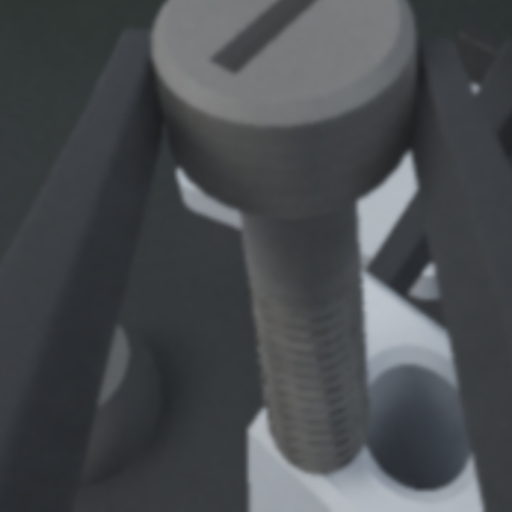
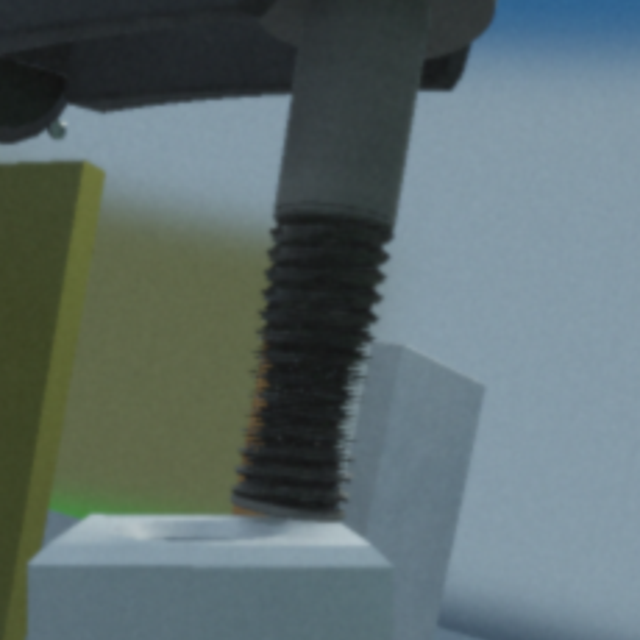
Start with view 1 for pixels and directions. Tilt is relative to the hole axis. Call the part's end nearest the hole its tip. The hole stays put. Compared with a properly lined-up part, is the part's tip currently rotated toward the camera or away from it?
The tip is rotated 6° toward the camera.
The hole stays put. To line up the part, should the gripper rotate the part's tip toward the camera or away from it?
Rotate the tip 6° away from the camera.
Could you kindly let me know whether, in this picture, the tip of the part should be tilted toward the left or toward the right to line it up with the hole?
The tip should be tilted toward the left.
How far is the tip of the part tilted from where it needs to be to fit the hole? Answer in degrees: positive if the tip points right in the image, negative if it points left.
+6°
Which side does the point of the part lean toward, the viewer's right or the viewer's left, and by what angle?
The viewer's right, 6°
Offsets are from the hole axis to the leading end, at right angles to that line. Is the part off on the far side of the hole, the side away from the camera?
No
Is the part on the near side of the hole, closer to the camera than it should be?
Yes
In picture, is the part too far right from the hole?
No
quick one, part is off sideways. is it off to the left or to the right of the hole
to the left
